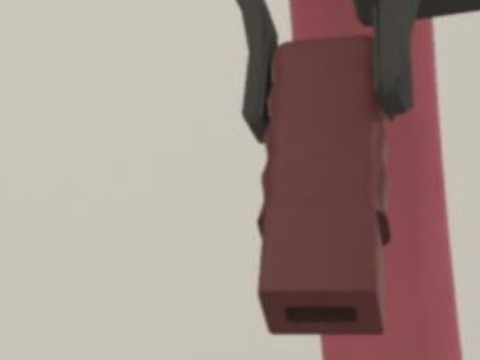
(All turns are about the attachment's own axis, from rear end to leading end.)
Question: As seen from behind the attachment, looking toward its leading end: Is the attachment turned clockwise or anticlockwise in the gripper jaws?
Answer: Anticlockwise

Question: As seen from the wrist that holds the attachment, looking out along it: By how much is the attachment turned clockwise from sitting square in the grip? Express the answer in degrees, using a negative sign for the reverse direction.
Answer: -12

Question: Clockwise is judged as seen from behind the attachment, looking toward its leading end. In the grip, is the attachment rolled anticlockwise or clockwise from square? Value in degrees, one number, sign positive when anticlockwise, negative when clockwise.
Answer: 12
